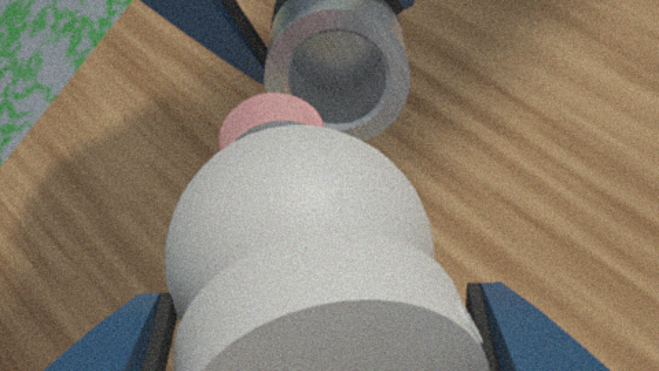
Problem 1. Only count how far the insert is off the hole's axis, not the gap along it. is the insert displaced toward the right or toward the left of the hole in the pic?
toward the left

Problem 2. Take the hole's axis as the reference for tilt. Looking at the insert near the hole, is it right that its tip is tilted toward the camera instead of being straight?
Yes

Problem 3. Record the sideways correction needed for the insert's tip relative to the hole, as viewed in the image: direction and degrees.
Right, 10°

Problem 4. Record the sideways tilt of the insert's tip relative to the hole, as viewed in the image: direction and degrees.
Left, 10°

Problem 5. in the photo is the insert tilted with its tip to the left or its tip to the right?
left
